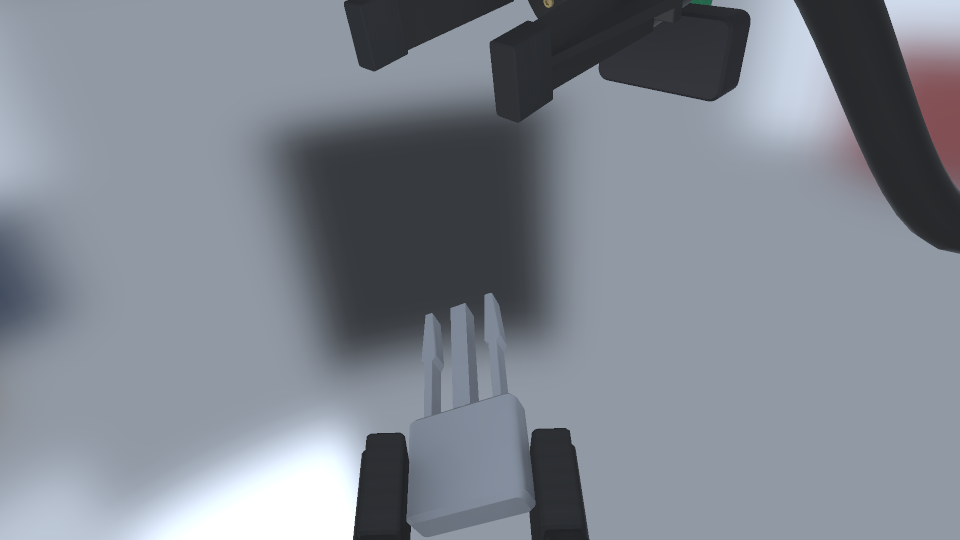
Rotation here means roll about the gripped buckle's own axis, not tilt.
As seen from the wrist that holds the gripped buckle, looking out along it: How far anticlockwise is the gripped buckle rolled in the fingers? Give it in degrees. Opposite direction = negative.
+23
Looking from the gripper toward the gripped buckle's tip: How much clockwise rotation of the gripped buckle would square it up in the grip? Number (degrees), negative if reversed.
+23
